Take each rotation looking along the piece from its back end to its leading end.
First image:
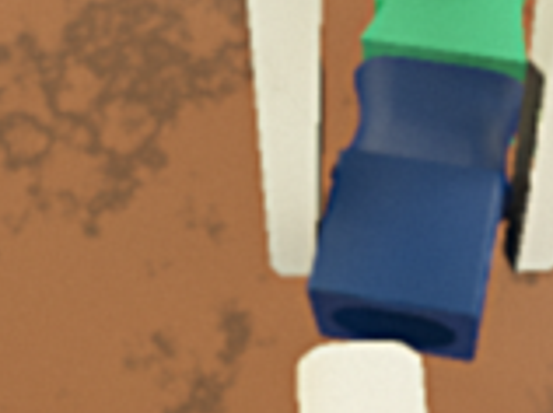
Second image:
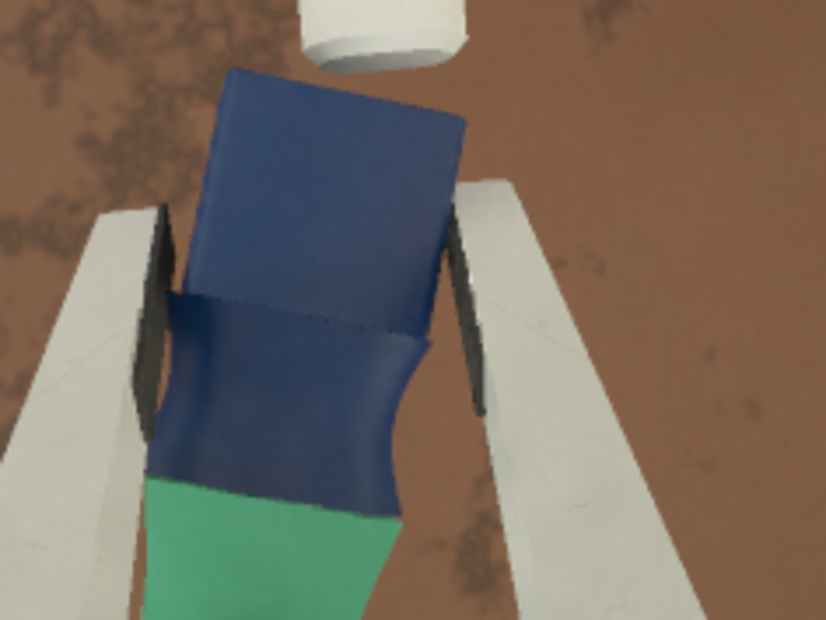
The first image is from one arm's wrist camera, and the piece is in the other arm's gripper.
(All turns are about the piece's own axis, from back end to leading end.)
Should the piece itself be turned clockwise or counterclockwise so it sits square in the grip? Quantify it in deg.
Counterclockwise, 9.5 degrees
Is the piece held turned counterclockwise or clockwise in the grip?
Clockwise
